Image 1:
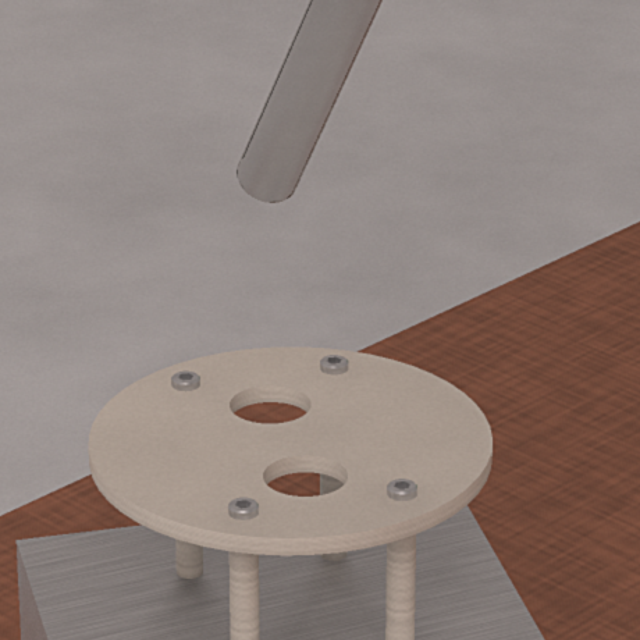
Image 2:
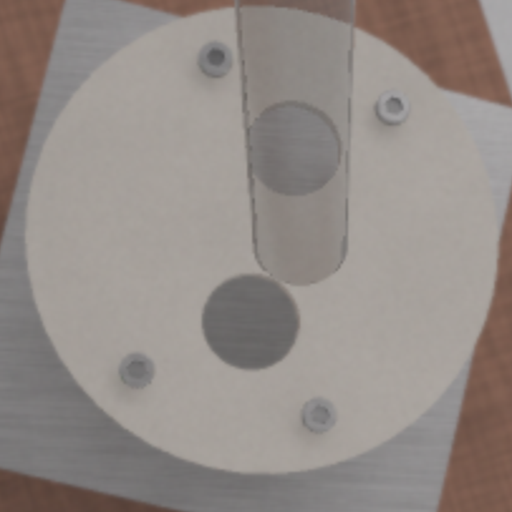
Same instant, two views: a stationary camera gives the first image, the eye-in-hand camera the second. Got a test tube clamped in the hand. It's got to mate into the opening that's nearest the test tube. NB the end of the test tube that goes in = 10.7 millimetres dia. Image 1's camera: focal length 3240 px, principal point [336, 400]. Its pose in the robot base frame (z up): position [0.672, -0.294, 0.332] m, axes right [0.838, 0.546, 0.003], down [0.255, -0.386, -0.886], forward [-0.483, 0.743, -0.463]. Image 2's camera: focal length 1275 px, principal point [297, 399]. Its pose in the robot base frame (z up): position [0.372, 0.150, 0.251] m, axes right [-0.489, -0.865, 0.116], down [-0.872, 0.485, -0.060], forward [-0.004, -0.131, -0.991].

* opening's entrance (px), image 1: [270, 404]
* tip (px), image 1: [264, 181]
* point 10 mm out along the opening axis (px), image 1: [269, 354]
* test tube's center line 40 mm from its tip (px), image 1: [339, 14]
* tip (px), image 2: [300, 250]
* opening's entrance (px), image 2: [251, 321]
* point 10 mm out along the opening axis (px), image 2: [256, 312]
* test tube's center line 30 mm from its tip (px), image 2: [295, 55]
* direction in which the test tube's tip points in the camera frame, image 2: [0.02, 0.50, 0.86]
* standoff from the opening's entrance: 44.4 mm
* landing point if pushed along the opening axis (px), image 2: [265, 303]
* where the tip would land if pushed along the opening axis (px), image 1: [266, 413]
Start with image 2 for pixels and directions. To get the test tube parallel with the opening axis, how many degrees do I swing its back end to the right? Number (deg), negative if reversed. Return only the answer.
+7
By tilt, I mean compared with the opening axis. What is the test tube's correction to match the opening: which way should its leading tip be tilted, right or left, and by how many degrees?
Left, 7 degrees
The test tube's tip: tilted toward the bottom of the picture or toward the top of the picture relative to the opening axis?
down
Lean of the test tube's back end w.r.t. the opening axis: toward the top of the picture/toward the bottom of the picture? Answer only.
up
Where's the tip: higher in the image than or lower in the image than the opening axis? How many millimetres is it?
higher, 2.7 mm
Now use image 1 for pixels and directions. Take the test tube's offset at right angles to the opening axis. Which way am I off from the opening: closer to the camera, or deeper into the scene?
Closer to the camera.
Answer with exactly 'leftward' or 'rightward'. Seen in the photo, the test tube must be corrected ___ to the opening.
rightward
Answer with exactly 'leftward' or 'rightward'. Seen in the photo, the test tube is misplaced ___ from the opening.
leftward
